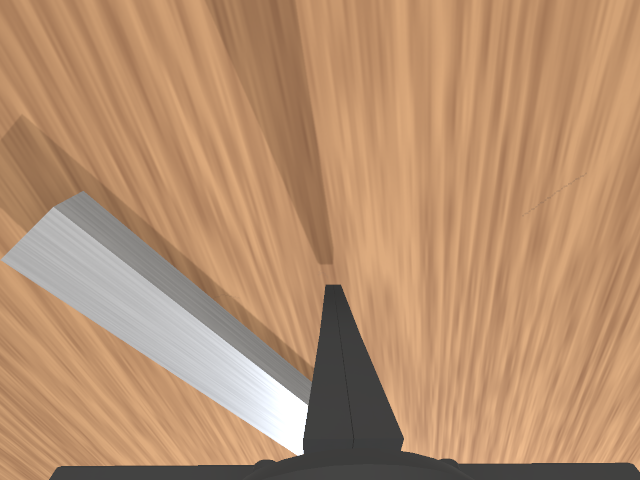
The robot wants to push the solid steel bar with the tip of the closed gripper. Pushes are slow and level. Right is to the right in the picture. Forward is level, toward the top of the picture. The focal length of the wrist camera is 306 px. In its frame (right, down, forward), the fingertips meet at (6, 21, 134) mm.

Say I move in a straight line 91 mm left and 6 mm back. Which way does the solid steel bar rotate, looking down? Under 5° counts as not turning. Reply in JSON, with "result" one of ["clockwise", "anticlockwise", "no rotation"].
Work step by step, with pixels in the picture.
The push goes from (332, 289) to (126, 302).
In the picture, it goes mostly left.
The center of mass is at (214, 353).
The push's line passes above the center of mass.
Pushing left, above the center of mass, turns it counterclockwise.
Answer: {"result": "anticlockwise"}

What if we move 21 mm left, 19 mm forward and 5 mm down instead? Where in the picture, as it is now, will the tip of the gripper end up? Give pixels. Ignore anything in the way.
(283, 246)

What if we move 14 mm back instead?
(332, 313)

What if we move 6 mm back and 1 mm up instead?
(332, 301)

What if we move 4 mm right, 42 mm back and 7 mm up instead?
(340, 366)
